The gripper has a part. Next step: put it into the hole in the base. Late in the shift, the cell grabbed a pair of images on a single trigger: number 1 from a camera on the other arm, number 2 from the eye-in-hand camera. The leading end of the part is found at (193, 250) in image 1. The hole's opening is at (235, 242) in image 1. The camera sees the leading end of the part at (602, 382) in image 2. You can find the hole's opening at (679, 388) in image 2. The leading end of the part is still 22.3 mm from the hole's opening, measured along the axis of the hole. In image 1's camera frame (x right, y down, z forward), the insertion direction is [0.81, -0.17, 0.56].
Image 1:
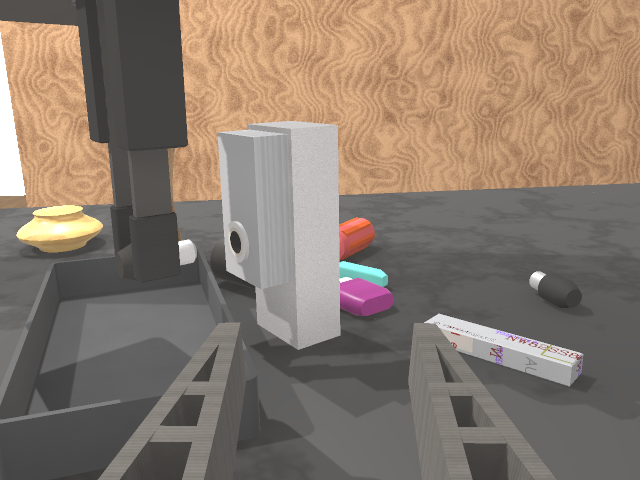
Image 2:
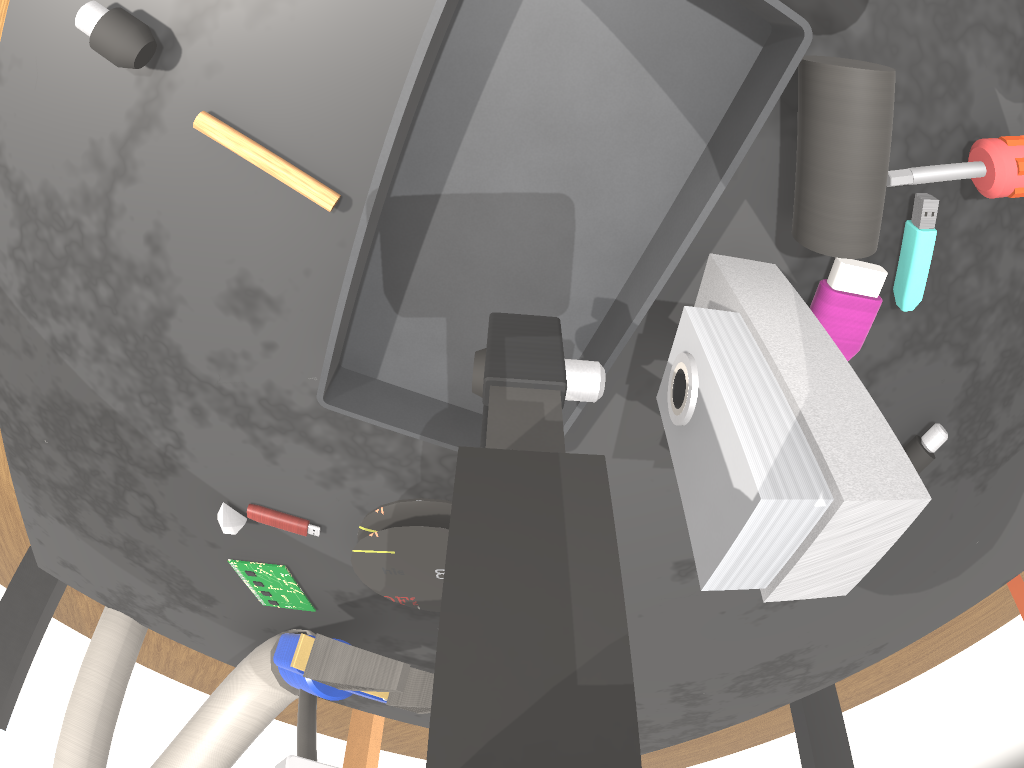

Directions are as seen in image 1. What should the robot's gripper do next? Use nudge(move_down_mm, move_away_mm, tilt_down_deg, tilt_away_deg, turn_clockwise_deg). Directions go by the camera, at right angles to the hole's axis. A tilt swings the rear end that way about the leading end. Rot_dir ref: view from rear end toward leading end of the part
nudge(0.1, 0.0, 0, 0, 0)
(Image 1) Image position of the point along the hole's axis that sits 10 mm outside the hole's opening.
(217, 245)
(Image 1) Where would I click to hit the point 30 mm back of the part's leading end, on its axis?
(130, 263)
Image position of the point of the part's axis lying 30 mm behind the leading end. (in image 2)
(492, 373)
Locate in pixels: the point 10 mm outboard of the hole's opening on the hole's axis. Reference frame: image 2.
(645, 386)
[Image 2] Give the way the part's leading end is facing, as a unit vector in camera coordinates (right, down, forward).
[1.00, 0.08, 0.03]
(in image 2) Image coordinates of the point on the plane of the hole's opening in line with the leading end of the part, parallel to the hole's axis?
(679, 388)
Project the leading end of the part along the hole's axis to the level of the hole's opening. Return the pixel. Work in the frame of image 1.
(235, 242)
